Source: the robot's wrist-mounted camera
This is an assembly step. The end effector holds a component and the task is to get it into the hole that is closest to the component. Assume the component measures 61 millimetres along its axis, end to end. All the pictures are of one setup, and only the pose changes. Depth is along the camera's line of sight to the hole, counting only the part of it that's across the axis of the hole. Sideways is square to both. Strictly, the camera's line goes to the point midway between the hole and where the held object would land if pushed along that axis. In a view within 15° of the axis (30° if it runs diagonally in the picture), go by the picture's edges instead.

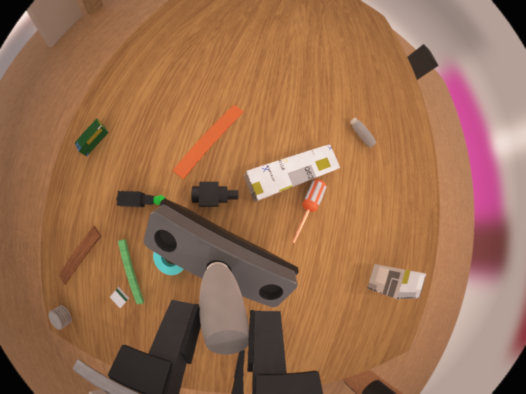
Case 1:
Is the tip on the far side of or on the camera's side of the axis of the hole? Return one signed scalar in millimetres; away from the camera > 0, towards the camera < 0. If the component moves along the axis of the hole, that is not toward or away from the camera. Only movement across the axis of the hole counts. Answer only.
-3.9
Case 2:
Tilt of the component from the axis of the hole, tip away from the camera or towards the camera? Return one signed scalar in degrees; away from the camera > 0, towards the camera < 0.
15
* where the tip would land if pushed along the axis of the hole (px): (219, 266)
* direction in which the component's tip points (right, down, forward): [-0.27, -0.15, 0.95]
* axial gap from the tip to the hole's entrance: 4.7 mm

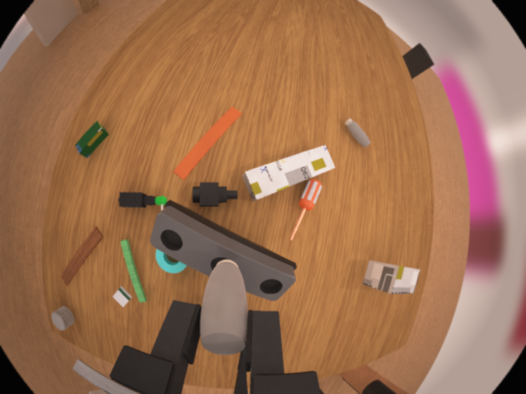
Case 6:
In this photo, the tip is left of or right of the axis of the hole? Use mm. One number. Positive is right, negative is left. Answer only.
3.5
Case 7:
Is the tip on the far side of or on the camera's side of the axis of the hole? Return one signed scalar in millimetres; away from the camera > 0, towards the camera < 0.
-11.0
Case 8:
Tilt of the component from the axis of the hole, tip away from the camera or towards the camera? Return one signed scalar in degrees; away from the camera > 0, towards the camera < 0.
9
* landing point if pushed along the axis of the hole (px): (229, 257)
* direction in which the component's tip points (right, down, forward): [-0.13, -0.20, 0.97]
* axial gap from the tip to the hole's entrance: 12.0 mm

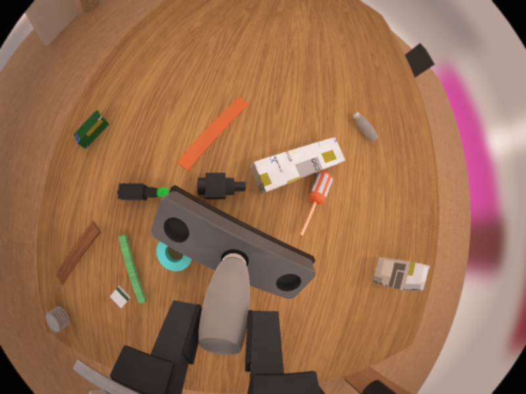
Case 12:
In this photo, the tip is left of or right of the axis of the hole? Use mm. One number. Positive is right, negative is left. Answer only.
0.0
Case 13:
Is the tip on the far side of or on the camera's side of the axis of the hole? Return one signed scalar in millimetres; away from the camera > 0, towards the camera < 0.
0.0
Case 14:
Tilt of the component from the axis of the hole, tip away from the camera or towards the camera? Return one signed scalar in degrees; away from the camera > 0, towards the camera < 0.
0
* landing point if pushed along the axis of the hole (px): (234, 260)
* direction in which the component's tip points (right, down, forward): [-0.01, -0.32, 0.95]
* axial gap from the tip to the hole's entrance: 1.0 mm

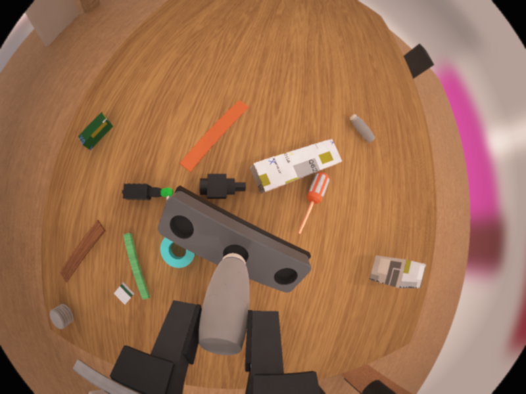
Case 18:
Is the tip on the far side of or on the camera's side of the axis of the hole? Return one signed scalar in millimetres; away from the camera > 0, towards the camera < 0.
-3.2
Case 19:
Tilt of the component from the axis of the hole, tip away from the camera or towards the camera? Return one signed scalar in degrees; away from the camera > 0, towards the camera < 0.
0
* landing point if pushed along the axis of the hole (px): (235, 251)
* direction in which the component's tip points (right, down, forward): [-0.02, -0.33, 0.94]
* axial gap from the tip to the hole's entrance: 11.1 mm
